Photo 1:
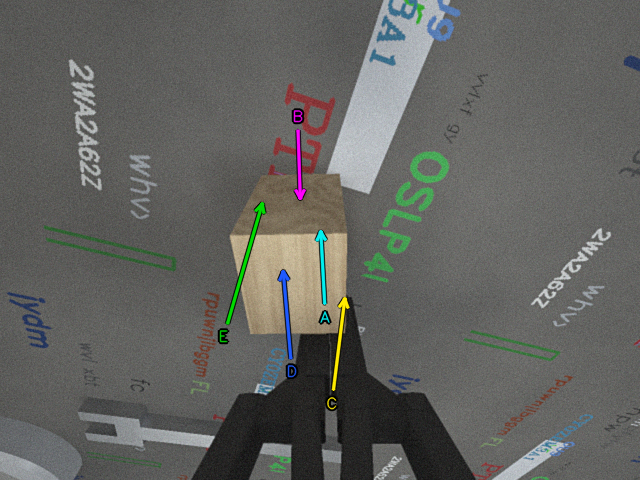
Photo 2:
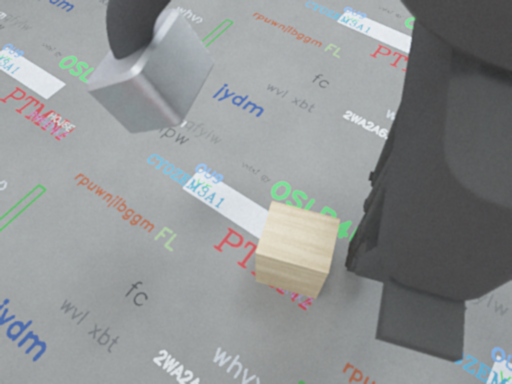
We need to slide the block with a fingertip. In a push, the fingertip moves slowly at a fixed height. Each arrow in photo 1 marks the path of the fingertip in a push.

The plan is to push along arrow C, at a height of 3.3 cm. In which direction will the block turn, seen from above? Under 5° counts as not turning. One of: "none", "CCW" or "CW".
CCW
